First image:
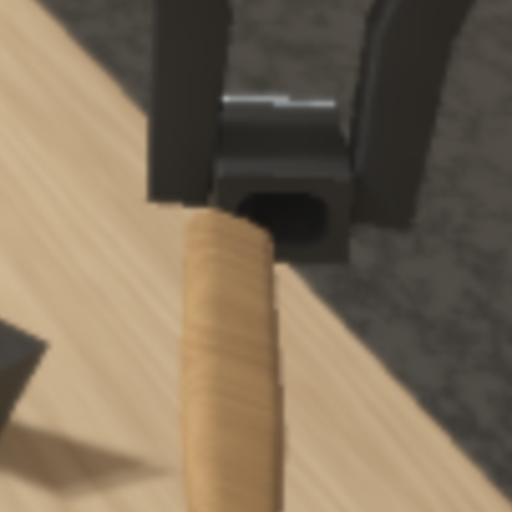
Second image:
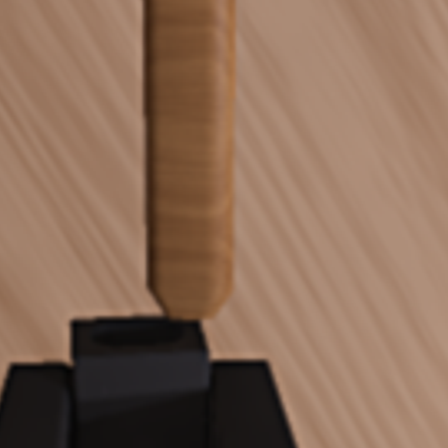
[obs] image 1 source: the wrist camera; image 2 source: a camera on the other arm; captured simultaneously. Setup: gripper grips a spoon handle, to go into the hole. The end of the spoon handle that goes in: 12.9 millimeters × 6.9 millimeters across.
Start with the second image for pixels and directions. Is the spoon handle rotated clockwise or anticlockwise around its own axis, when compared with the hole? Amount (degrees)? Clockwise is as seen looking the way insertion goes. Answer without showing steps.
21° clockwise
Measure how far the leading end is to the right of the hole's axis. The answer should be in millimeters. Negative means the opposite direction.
8
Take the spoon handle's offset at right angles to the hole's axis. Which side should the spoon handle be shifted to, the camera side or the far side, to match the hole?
The camera side, 2 mm.
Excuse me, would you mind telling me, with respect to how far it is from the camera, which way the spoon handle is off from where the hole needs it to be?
Too far from the camera
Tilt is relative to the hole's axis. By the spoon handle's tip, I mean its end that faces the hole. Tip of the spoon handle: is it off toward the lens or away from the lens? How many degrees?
Toward the lens, 5°
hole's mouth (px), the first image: [283, 219]
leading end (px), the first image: [228, 229]
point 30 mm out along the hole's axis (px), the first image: [293, 300]
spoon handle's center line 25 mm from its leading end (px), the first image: [230, 310]
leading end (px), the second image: [189, 314]
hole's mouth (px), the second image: [137, 333]
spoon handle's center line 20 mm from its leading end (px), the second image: [189, 182]
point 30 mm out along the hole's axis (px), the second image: [134, 136]
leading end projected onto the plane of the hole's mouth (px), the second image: [189, 328]
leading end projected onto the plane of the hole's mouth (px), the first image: [228, 223]
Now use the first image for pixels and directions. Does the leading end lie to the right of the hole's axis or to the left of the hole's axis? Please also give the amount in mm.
8 mm left
